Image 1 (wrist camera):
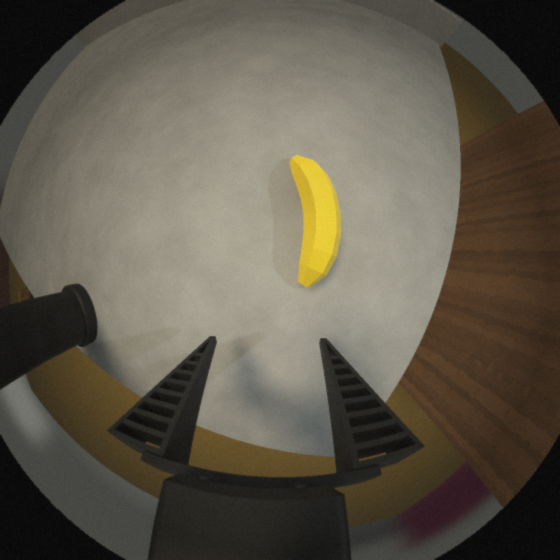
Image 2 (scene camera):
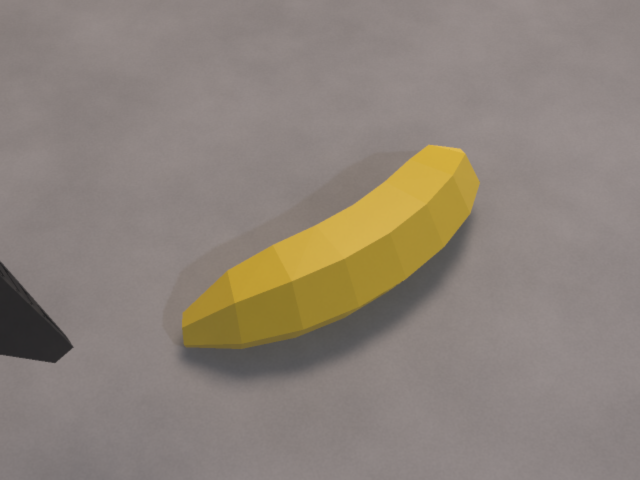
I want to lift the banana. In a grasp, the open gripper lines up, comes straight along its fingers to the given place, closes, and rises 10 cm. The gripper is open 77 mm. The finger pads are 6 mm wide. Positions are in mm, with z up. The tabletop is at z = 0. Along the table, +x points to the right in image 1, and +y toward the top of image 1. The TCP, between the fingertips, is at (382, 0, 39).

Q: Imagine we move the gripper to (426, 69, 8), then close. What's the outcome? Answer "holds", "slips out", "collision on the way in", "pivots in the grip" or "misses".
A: holds

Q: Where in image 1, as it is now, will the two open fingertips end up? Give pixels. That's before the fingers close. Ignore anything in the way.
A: (275, 247) and (363, 249)

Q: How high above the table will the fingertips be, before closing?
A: 8 mm

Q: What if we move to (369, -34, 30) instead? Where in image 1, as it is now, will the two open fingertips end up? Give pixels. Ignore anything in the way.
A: (209, 369) and (299, 373)

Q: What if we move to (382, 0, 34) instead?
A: (219, 336) and (319, 338)

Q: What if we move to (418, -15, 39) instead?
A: (264, 359) and (361, 355)
